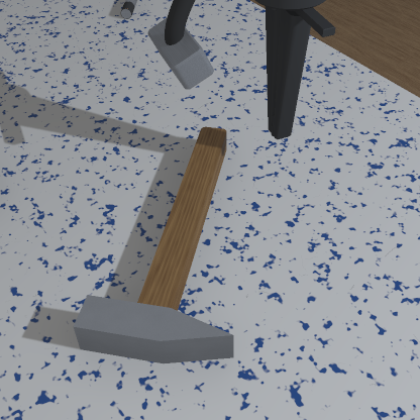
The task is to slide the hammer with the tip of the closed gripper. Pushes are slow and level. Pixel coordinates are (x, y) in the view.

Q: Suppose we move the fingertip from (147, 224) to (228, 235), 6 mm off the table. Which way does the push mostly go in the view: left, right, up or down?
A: right

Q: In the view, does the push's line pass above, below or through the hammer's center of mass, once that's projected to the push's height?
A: Above it

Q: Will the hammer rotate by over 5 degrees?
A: Yes
